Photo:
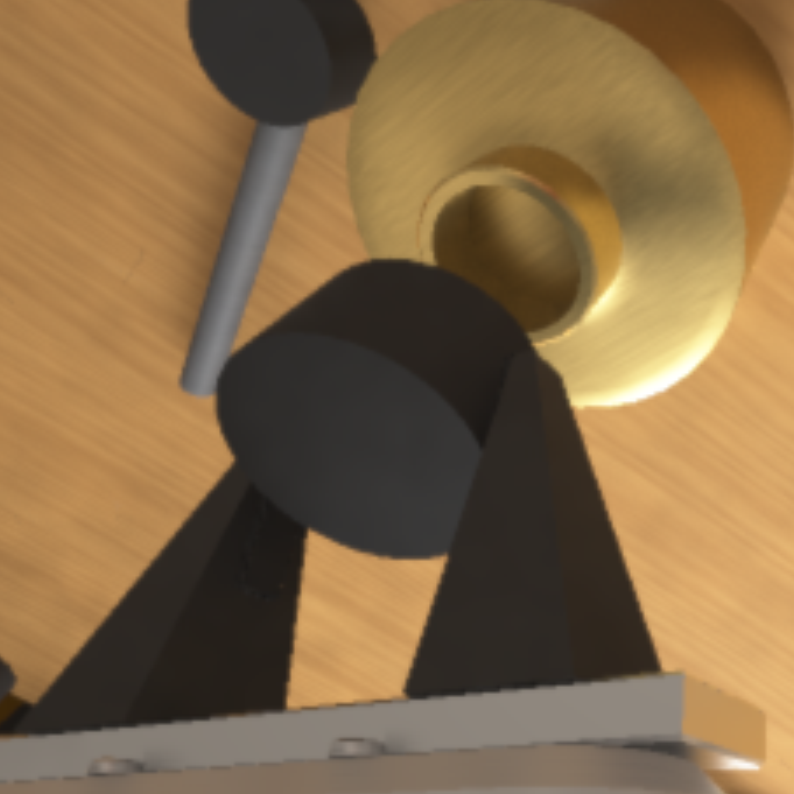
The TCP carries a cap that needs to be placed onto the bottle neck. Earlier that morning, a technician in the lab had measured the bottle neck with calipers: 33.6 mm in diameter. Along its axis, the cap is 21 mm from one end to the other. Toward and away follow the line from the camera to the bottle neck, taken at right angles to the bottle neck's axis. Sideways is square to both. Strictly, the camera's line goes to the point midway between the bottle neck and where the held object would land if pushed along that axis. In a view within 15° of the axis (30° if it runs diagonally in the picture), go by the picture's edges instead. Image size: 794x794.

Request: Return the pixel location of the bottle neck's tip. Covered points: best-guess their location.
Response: (505, 262)

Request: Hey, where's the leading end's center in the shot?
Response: (432, 372)

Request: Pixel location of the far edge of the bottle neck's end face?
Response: (453, 311)

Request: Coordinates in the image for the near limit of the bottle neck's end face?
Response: (564, 208)

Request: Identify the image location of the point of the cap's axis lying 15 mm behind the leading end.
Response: (380, 429)

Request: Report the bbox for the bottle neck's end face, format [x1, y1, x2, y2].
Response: [419, 171, 592, 343]

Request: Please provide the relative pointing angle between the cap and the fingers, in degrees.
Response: 26

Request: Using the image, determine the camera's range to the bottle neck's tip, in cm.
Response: 15.7 cm

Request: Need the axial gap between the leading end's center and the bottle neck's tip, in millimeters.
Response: 31.1

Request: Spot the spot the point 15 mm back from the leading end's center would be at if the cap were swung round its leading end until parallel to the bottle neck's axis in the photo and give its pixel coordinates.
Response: (378, 424)

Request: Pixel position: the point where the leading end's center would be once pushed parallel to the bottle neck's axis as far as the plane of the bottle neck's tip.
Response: (515, 291)

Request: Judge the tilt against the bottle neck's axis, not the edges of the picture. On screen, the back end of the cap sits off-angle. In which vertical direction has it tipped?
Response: Down

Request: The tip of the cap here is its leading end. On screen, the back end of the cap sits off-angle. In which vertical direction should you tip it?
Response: Up
